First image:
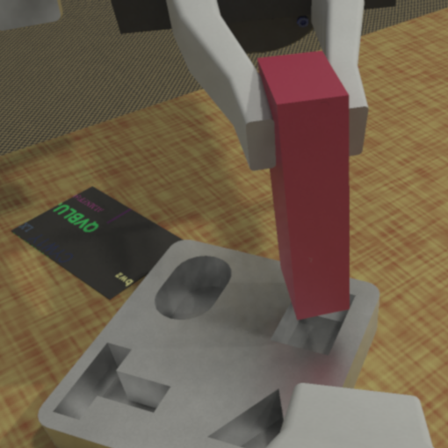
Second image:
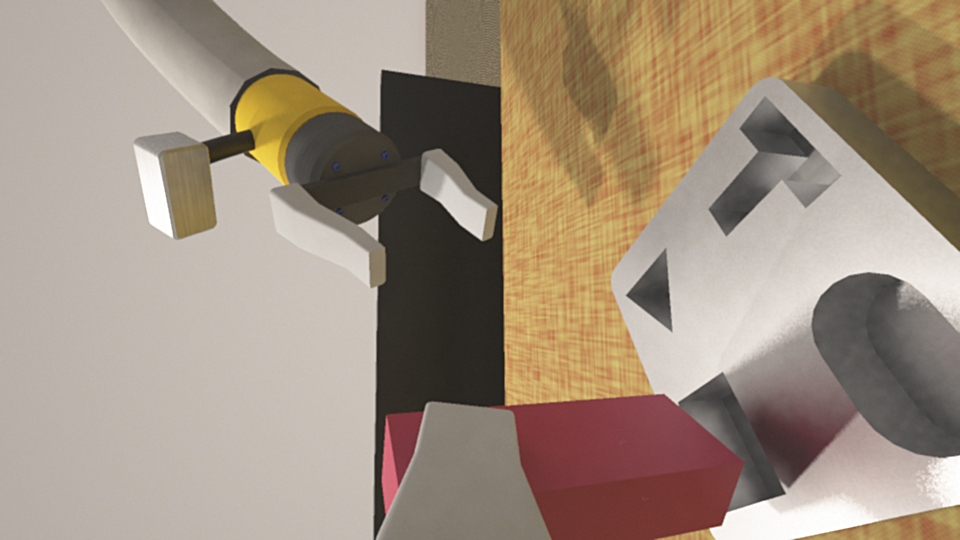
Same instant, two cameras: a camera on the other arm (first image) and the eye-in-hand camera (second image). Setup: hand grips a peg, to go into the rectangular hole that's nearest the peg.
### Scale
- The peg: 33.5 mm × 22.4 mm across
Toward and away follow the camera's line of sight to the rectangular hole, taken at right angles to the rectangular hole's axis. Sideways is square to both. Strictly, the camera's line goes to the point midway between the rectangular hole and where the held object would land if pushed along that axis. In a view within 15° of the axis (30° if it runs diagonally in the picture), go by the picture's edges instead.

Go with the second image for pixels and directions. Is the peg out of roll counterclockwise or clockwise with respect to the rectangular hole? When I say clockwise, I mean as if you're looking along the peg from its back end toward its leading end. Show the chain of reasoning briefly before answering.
Across its leading end, its midline runs from (681, 483) to (700, 424)
Matched to the rectangular hole, that would run from (670, 464) to (713, 442)
So it's rolled about 34° counterclockwise
Final answer: Counterclockwise
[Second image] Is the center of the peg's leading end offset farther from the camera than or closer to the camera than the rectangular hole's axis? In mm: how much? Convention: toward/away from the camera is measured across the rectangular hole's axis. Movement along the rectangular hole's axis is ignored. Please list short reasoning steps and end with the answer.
The second image: leading end at (690, 454), rectangular hole at (724, 441)
The first image: leading end at (314, 287), rectangular hole at (314, 316)
Let g be the gap along the axis, d the offset away from the second image's camera, and s the offset downward in the second image
s ≈ 2.5 mm
In the second image it looks 10.4 mm out along the axis: 0.73 g + 0.68 d - 0.01 s = 10.4
In the first image it looks 12.6 mm out along the axis: 0.68 g - 0.42 d + 0.61 s = 12.6
Solving: g = 15.5 mm, d = -1.3 mm
Final answer: 1.3 mm closer
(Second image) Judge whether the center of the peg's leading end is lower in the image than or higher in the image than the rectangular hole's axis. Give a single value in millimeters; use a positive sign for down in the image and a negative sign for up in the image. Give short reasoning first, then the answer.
Leading end at (690, 454), rectangular hole at (724, 441)
Gap along the axis ≈ 15.5 mm
Pushed straight in, it lands at (729, 449)
Its miss has a component of 8.6 px down in the image
Scale that way ≈ 3.4 px/mm
Offset = 8.6 / 3.4 = 2.5 mm
Final answer: 2.5
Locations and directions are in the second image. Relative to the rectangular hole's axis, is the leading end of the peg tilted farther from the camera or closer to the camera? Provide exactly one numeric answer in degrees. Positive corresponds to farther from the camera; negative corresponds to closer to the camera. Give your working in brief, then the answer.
Leading end at (690, 454)
50 mm back along its center line: (548, 472)
If it were straight, that would be at (545, 471)
The difference has a component of 1.9 px closer to the camera
At about 1.41 px/mm, that's 1.9 / 1.41 = 1.3 mm
Its back end leans asin(1.3 / 50) = 1° that way, so its leading end points farther from the camera
Final answer: 1
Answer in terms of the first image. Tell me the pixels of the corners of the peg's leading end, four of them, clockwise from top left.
(280, 267), (329, 258), (349, 309), (297, 320)
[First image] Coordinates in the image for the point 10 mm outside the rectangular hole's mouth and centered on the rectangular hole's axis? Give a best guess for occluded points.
(313, 301)
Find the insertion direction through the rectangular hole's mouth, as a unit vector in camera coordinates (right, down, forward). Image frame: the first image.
[-0.03, 0.68, 0.73]
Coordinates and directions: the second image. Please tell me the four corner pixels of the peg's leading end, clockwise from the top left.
(664, 393), (744, 462), (722, 526), (649, 448)
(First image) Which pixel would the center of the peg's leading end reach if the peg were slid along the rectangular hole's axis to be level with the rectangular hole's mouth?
(314, 312)
